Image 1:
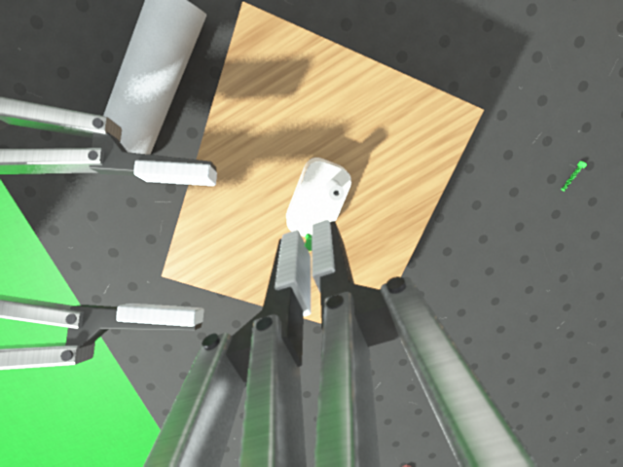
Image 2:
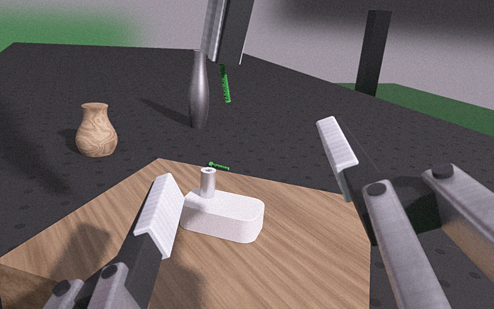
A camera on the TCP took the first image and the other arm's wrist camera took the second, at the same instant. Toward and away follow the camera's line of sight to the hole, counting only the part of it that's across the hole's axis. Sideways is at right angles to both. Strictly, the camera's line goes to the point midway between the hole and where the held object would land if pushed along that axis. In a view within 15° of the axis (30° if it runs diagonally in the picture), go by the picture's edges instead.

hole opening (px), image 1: x=336, y=193
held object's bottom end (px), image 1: x=308, y=236
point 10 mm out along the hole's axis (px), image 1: x=339, y=197
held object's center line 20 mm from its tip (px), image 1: x=311, y=243
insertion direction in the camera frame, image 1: [-0.08, -0.33, 0.94]
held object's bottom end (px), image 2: x=227, y=101
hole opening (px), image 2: x=208, y=170
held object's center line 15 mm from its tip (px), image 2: x=222, y=70
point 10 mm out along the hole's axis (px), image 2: x=209, y=153
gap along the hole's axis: 4.34 cm
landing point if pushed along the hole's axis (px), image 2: x=222, y=184
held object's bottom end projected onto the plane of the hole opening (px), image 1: x=302, y=208
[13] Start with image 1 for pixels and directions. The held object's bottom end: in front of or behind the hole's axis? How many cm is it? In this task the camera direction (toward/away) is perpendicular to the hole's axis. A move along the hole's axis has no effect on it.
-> behind, 0.05 cm
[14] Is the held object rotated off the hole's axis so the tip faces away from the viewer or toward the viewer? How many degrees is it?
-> away, 11.7°
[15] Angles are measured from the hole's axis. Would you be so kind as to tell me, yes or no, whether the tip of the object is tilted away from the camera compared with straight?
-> Yes
